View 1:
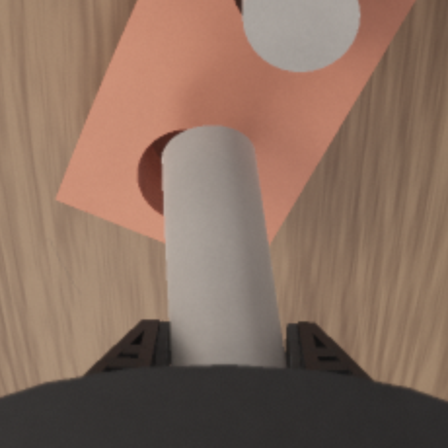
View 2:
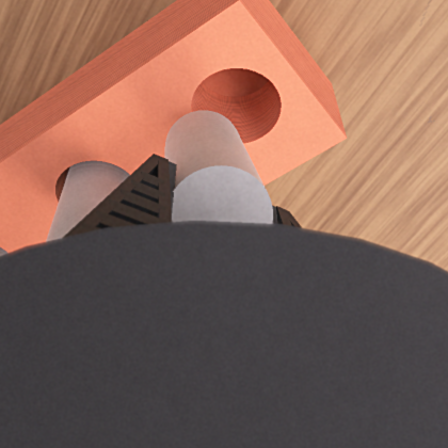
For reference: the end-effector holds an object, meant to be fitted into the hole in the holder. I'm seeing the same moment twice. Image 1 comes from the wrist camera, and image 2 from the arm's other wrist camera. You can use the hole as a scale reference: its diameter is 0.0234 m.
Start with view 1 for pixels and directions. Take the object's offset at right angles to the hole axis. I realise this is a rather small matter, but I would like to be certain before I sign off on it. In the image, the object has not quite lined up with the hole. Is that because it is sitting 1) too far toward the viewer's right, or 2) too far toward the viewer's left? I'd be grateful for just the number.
1

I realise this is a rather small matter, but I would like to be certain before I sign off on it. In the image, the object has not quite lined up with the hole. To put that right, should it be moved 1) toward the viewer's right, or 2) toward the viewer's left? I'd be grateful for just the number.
2

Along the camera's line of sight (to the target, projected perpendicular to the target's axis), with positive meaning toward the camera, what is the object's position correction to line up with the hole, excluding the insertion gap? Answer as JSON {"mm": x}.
{"mm": -9.7}

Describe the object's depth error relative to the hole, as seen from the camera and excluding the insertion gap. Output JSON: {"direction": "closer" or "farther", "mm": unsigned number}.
{"direction": "closer", "mm": 9.7}

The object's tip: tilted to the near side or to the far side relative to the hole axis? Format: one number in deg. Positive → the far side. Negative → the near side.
-21

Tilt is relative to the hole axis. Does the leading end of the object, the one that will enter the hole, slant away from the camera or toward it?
toward

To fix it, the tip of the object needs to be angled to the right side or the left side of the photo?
It needs to be angled to the right side.
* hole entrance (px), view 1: (189, 177)
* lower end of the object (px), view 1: (208, 158)
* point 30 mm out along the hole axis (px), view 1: (180, 254)
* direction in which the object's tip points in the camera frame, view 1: [-0.13, -0.81, 0.57]
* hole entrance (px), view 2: (236, 107)
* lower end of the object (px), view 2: (203, 147)
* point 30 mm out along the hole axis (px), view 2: (238, 181)
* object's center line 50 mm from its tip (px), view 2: (219, 216)
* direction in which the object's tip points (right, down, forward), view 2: [-0.14, -0.19, 0.97]
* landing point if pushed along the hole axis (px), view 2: (204, 126)
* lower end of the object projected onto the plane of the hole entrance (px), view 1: (210, 139)

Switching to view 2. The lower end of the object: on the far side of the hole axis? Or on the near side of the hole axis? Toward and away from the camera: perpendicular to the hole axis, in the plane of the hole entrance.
far side

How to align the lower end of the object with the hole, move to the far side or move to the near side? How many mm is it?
near side, 6.1 mm
